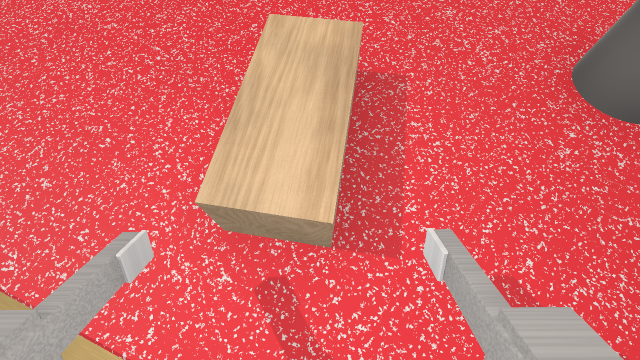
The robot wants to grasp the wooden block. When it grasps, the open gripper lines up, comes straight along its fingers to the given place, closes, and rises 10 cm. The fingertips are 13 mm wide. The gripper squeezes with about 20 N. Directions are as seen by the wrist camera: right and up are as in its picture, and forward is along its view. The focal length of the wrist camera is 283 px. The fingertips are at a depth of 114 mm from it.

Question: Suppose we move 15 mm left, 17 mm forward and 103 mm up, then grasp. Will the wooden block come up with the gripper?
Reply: No.

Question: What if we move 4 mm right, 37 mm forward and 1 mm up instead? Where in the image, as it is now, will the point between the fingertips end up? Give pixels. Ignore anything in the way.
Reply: [303, 224]

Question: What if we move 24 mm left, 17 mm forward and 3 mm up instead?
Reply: [239, 226]

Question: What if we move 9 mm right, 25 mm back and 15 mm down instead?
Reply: [307, 308]
